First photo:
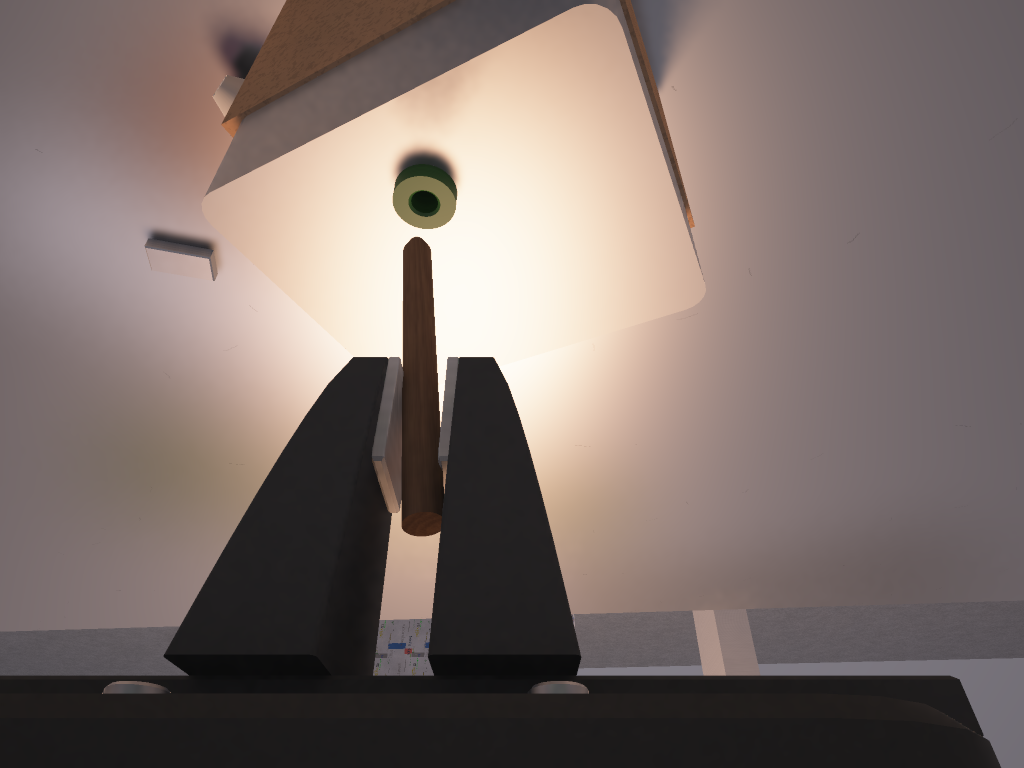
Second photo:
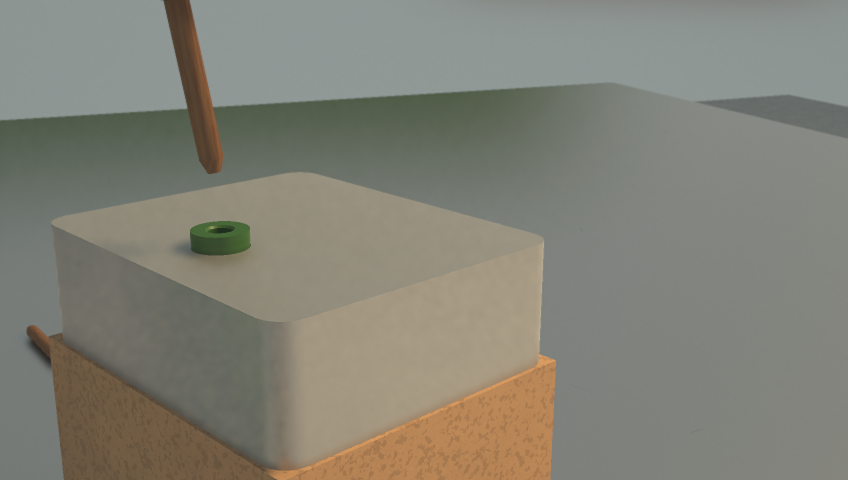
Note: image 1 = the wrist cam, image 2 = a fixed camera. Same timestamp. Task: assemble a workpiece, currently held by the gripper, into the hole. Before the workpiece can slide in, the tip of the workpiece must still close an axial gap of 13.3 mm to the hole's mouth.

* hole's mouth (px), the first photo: (424, 203)
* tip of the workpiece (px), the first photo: (417, 243)
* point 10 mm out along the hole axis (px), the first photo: (420, 234)
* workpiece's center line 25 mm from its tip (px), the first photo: (418, 321)
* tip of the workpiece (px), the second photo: (214, 172)
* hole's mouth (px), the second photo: (220, 229)
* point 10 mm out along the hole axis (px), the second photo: (217, 186)
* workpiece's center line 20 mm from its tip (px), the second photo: (194, 83)
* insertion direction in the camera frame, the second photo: [-0.01, 0.96, 0.29]
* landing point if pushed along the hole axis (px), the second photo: (217, 229)
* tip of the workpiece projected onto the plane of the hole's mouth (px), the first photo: (423, 201)

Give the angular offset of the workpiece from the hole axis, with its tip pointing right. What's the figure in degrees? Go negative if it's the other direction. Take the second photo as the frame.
9

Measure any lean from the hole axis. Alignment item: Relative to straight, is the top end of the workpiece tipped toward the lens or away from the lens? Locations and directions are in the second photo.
The top end is tipped 6° away from the lens.

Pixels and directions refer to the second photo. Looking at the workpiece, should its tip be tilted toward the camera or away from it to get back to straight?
away

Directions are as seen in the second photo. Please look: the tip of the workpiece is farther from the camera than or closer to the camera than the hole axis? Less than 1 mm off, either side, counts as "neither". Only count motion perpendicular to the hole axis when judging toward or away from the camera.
neither
